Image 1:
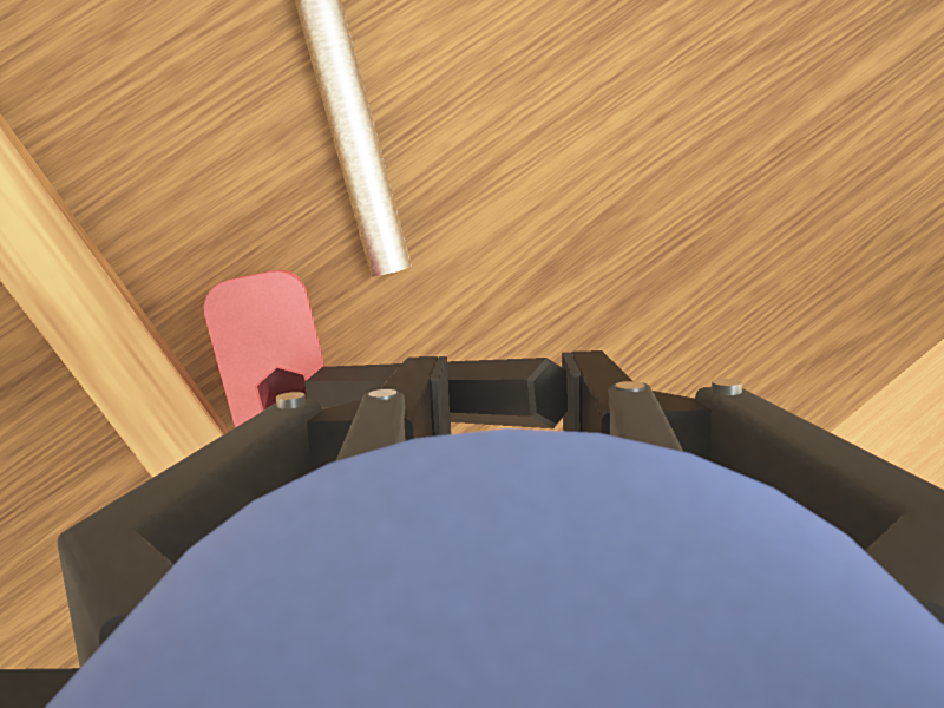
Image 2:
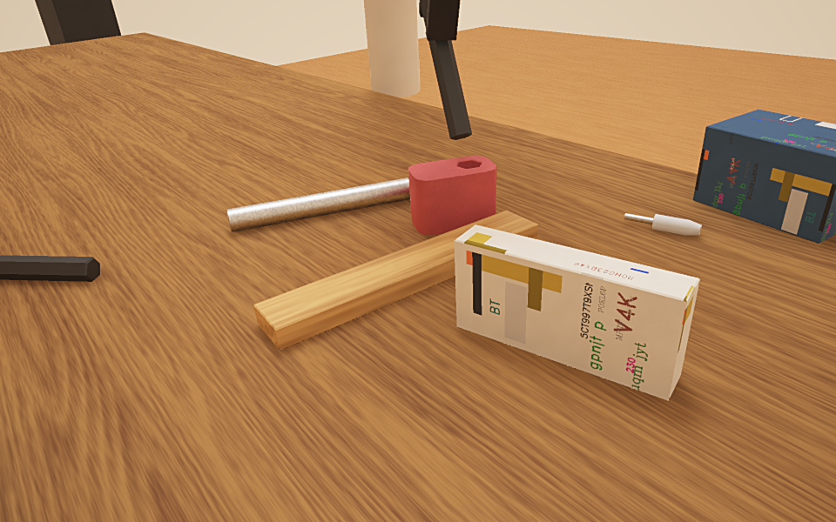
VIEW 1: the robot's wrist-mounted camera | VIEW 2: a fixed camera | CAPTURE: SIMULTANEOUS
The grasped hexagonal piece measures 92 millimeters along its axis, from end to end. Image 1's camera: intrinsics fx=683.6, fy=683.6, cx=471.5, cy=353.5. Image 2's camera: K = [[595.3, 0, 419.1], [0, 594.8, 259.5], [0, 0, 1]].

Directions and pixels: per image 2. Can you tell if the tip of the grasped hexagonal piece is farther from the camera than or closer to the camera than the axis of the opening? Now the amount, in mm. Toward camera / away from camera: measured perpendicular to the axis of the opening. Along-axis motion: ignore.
farther, 12 mm

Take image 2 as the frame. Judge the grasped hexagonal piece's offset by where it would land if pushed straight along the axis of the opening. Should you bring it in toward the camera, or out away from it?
In toward the camera

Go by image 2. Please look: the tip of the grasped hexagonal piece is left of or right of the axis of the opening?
left

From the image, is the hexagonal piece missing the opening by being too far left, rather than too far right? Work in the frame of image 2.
Yes

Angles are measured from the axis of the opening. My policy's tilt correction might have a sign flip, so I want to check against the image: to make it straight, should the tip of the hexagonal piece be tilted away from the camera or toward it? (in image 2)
The tip should be tilted away from the camera.

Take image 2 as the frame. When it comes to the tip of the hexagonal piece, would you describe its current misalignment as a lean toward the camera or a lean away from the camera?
Toward

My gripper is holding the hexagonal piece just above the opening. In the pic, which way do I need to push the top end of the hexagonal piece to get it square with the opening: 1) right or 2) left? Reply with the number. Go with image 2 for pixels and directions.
1

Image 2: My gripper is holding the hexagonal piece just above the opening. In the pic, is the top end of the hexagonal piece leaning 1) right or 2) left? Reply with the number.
2

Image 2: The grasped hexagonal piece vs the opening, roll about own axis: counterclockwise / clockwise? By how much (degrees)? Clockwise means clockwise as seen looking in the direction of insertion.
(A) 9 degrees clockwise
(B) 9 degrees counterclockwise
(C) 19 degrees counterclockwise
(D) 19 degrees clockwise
A

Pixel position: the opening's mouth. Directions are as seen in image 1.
(283, 393)

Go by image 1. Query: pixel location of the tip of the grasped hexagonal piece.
(323, 390)

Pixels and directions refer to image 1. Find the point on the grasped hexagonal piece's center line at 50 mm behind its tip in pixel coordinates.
(425, 391)

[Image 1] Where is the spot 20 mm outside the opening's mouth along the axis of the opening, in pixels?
(281, 406)

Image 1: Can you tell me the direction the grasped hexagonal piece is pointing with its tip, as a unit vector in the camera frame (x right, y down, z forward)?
[-0.66, 0.03, 0.75]

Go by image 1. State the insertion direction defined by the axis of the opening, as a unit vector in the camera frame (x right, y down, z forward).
[-0.23, -0.13, 0.96]

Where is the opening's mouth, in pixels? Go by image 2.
(469, 163)

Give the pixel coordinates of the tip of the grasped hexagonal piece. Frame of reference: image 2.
(461, 137)

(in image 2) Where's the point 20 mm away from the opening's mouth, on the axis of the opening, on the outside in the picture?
(468, 132)

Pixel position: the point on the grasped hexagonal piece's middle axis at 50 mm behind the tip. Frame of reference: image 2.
(444, 60)

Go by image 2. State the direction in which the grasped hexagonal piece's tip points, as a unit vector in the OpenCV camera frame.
[0.22, 0.98, 0.01]

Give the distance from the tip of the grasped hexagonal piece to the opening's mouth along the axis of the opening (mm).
14 mm

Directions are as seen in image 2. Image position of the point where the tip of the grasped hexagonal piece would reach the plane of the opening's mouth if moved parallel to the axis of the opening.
(461, 157)

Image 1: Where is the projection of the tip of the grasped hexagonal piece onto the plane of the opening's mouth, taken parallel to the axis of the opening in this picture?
(322, 383)
